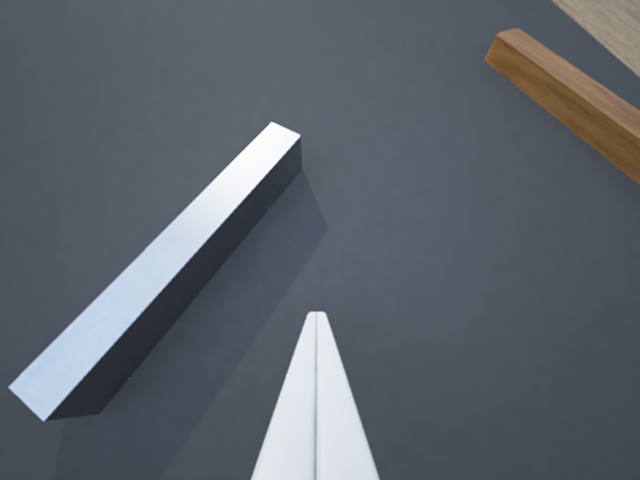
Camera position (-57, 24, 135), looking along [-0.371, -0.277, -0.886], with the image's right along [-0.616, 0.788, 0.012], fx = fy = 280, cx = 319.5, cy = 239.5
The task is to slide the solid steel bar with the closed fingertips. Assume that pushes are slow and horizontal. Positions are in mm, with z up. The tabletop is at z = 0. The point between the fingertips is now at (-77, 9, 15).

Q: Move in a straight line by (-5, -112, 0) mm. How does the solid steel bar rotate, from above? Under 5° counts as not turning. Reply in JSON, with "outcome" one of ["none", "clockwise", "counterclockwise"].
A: {"outcome": "counterclockwise"}
